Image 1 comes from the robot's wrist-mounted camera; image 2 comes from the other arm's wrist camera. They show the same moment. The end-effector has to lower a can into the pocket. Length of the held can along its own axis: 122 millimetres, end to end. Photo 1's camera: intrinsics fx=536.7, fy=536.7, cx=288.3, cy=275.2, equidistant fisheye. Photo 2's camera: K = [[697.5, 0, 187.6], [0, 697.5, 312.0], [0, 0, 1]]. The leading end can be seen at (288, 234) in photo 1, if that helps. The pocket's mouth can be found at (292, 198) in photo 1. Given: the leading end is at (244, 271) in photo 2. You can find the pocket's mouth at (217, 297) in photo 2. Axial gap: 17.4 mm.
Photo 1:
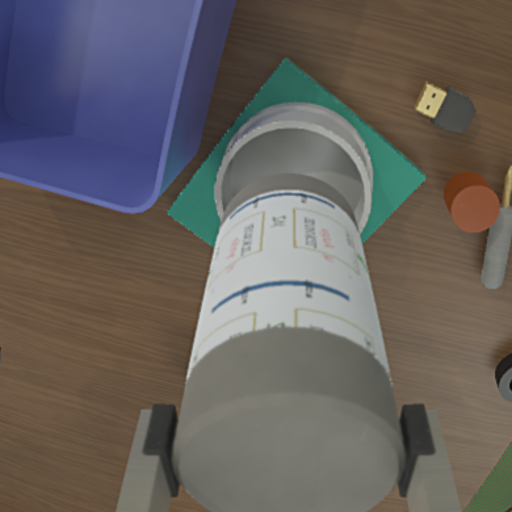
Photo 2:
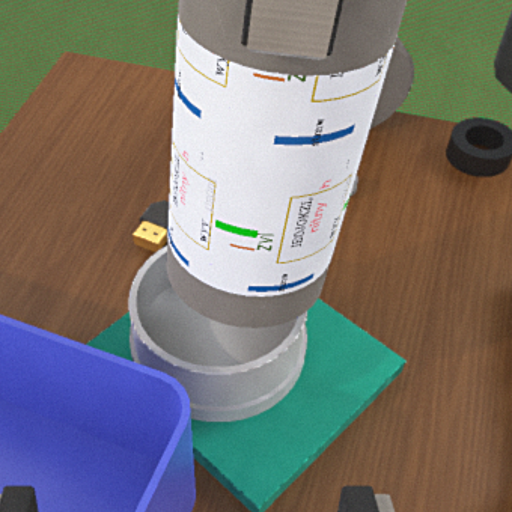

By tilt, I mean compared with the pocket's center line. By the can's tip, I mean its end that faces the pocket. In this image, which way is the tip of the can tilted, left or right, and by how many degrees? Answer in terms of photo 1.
Left, 6 degrees
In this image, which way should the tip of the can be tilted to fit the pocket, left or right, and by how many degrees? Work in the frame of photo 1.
Right, 6 degrees
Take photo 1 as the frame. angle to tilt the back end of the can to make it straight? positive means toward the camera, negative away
+4°
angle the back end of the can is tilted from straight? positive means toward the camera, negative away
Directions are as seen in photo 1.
-4°
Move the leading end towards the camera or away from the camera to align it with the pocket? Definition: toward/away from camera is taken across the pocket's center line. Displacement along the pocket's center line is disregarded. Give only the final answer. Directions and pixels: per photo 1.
towards
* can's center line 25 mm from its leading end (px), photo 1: (288, 266)
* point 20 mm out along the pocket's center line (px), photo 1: (288, 215)
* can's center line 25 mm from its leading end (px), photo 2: (252, 220)
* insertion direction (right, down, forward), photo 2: [0.03, 0.60, 0.80]
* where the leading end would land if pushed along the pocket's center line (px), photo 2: (243, 299)
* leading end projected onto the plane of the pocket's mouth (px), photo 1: (292, 218)
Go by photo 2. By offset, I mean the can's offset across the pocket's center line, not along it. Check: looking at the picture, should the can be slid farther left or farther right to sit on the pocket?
Farther left
